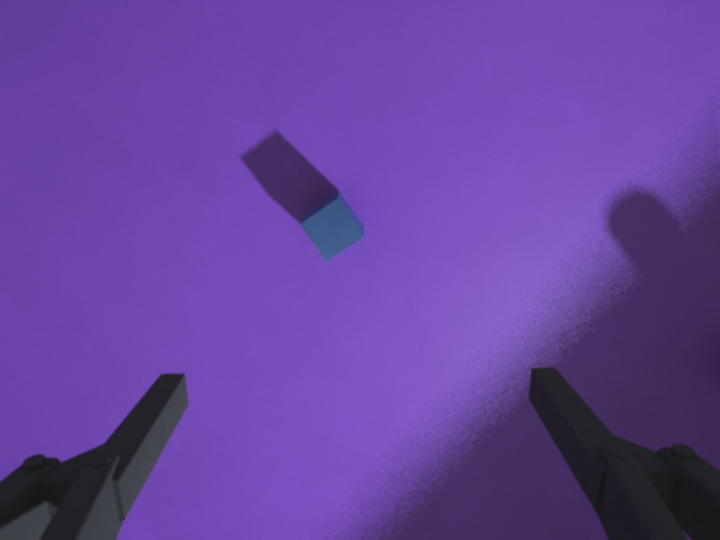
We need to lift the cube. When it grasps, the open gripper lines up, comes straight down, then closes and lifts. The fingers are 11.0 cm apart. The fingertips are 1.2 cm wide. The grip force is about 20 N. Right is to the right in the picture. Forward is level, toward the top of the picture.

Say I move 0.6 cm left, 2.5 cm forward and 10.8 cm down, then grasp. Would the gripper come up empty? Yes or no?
No

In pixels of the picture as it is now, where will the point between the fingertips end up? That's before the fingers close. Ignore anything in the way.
[345, 230]

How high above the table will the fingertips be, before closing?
1.0 cm
